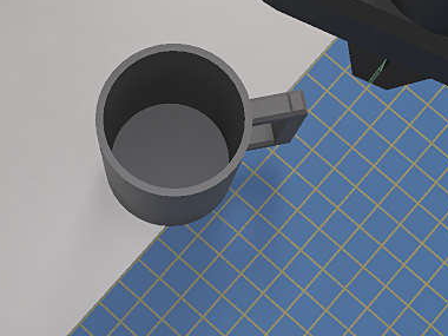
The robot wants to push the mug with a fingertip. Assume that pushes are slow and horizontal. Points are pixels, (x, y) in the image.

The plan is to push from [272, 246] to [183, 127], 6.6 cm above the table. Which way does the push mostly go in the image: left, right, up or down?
up

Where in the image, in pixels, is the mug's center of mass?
[183, 142]

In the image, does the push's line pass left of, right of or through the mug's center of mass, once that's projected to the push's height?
Through it

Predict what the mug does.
It slides along with almost no turn.
